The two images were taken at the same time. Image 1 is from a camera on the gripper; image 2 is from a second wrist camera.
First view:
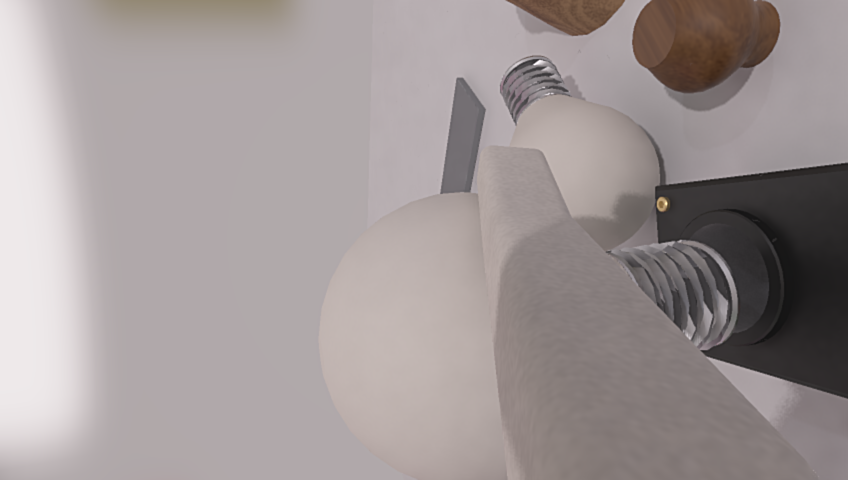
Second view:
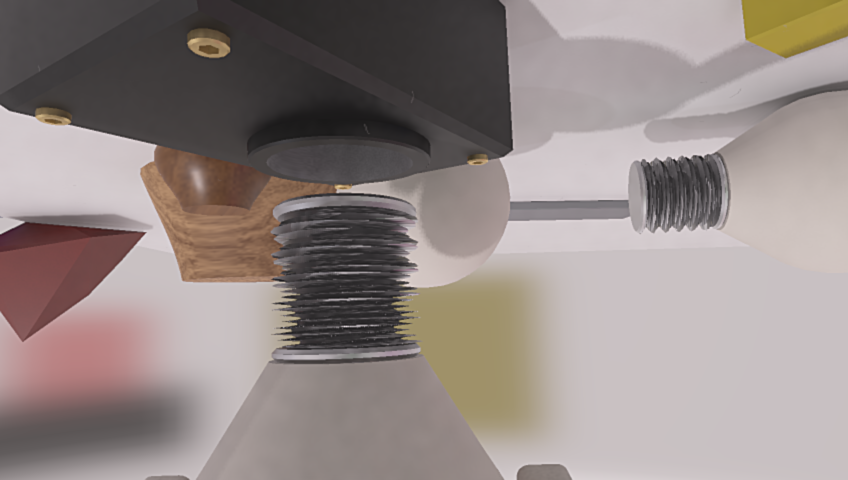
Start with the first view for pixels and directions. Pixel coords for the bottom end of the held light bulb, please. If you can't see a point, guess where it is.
(697, 293)
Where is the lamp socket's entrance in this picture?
(720, 277)
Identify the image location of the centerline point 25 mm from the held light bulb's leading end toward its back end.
(606, 308)
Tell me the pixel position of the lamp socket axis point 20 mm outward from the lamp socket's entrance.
(650, 287)
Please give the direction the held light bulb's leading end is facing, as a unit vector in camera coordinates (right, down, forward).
[0.95, -0.11, 0.28]
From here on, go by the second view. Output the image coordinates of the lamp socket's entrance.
(341, 165)
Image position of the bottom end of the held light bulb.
(346, 208)
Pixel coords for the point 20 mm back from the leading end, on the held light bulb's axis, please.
(347, 322)
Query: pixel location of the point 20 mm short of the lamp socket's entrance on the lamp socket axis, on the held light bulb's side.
(343, 273)
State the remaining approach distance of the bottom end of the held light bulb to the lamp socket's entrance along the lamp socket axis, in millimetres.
9 mm
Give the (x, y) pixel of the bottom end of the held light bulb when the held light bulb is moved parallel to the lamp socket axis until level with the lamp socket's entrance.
(345, 161)
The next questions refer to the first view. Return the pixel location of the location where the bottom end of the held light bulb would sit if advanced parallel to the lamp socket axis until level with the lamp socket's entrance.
(727, 289)
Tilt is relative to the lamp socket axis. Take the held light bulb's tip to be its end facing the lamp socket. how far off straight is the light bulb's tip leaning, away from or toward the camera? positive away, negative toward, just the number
+1.7°
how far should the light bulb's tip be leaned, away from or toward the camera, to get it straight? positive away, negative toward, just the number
-1.7°
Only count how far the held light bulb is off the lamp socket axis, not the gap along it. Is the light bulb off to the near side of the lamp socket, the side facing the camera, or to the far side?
near
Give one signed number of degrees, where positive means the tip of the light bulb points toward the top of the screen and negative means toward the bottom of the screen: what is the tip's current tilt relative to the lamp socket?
1.6
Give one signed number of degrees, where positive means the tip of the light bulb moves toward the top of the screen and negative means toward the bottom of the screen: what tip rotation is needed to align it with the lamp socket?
-1.6
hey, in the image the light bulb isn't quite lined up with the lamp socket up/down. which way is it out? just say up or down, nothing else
down
